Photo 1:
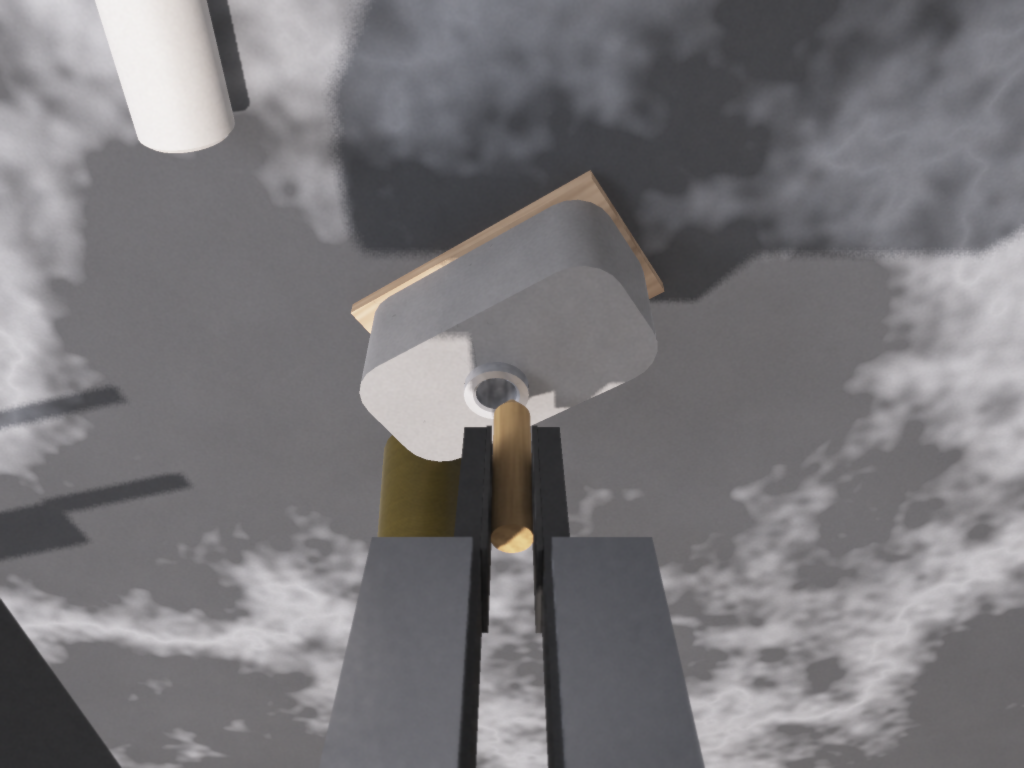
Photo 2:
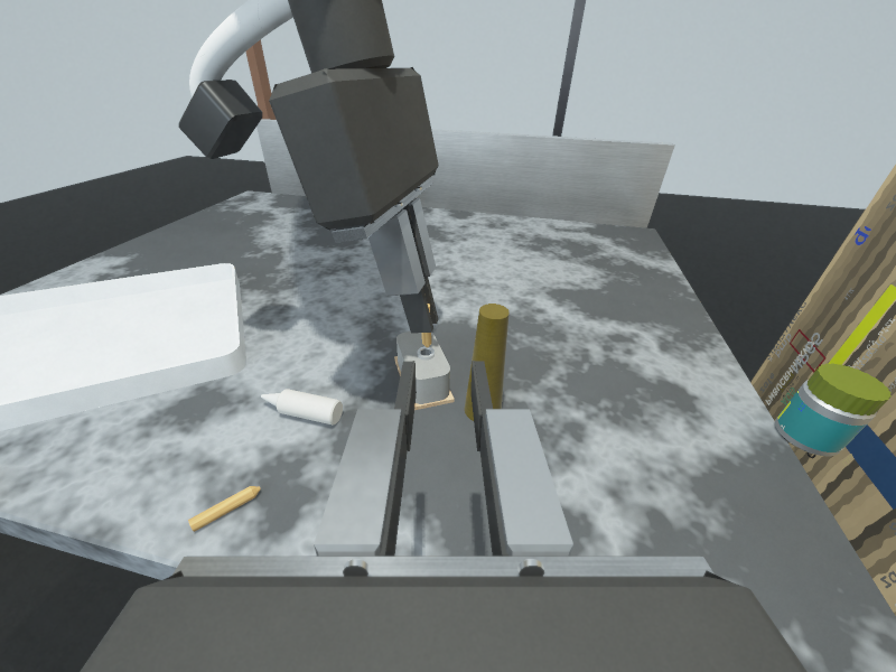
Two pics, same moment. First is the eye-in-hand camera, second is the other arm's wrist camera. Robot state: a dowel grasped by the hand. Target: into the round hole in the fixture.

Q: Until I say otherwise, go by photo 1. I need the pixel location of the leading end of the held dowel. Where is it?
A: [512, 402]

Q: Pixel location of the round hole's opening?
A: [496, 395]

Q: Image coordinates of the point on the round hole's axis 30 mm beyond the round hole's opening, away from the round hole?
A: [493, 511]

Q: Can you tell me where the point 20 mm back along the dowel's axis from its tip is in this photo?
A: [512, 473]

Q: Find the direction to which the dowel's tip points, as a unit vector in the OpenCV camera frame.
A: [0.00, -0.62, 0.78]

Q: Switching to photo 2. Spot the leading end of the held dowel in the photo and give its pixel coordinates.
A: [427, 347]

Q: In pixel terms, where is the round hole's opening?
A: [426, 351]

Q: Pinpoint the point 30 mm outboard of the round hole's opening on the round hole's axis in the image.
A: [425, 317]

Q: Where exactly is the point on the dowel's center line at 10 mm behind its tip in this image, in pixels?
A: [426, 336]

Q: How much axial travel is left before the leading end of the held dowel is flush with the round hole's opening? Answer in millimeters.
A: 1.9 mm

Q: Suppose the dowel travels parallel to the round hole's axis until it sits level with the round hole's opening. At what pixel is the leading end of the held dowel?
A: [427, 349]

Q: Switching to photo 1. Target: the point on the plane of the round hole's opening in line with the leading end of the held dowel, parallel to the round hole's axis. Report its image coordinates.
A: [512, 395]

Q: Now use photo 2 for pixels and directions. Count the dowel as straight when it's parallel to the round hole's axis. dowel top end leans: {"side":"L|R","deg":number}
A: {"side":"L","deg":3}

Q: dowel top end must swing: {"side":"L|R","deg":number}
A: {"side":"R","deg":3}

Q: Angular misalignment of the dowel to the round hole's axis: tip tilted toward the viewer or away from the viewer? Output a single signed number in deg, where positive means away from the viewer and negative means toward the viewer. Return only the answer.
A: -1

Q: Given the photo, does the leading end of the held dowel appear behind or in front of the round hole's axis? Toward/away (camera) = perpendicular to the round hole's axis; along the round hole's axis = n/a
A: behind

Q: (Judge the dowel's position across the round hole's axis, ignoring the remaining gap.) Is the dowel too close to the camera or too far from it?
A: Too far
